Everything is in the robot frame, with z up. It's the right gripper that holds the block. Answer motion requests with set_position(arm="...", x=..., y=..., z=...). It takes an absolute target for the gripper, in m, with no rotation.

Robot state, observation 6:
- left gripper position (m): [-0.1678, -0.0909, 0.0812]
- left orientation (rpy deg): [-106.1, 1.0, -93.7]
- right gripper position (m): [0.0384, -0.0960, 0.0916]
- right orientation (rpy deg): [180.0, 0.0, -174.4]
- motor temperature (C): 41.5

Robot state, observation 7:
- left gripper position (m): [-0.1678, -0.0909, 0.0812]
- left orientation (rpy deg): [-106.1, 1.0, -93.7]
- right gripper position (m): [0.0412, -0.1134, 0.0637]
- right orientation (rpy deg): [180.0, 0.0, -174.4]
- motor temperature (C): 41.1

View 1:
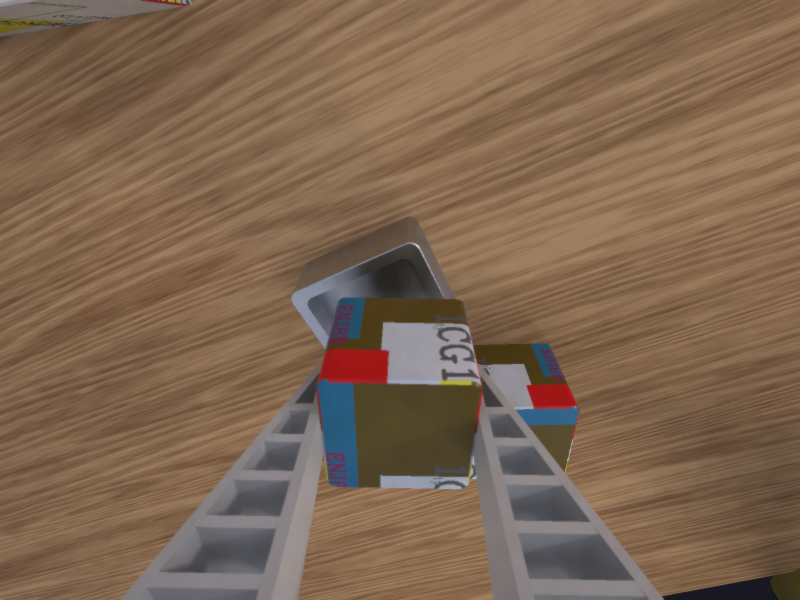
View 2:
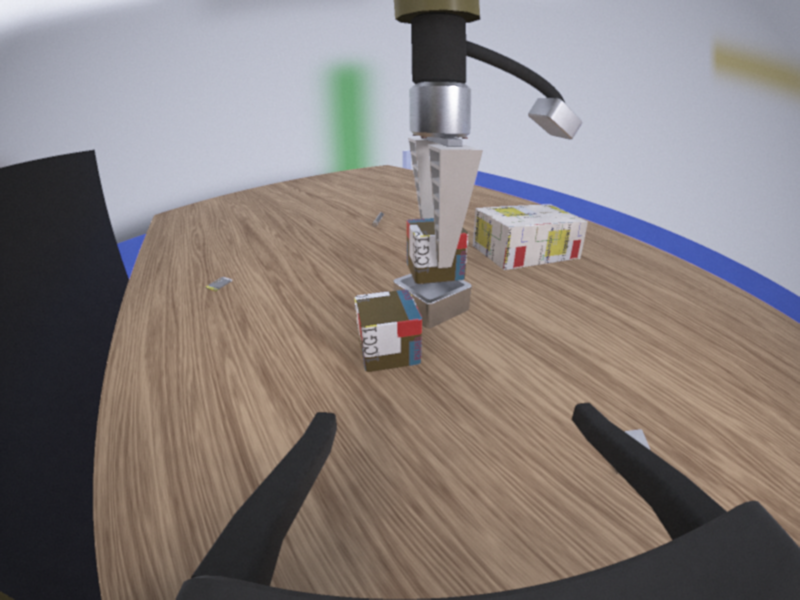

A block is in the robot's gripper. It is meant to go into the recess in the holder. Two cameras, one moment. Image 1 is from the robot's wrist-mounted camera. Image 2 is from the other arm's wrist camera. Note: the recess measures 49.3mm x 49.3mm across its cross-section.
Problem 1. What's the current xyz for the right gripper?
[0.0412, -0.1134, 0.0637]
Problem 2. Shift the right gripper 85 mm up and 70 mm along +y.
set_position(arm="right", x=0.0412, y=-0.0434, z=0.1487)
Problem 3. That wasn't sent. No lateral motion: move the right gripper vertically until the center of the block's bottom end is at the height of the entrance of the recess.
set_position(arm="right", x=0.0412, y=-0.1134, z=0.0464)
